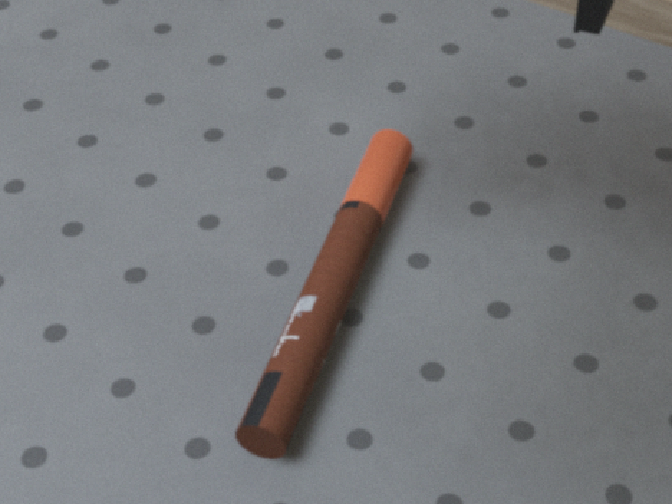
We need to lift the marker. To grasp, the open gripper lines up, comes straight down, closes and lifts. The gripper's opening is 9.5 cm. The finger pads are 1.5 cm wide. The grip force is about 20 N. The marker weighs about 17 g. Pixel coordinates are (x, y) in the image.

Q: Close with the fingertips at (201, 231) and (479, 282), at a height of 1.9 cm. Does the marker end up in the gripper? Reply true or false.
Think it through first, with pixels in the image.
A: Way in: clear.
Between the pads: nothing. They close 0.3 cm short of it.
Answer: false
